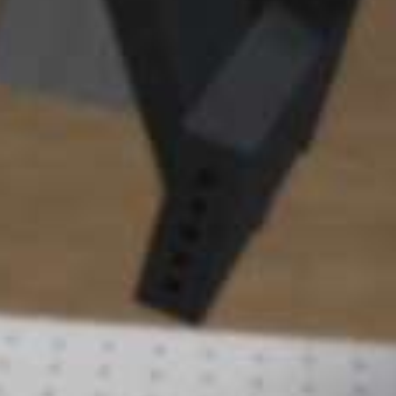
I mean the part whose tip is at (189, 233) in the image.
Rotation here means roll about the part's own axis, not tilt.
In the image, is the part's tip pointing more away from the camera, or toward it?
Toward

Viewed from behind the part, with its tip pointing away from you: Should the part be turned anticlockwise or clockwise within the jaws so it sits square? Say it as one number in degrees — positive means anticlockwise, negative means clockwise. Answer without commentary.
2.9
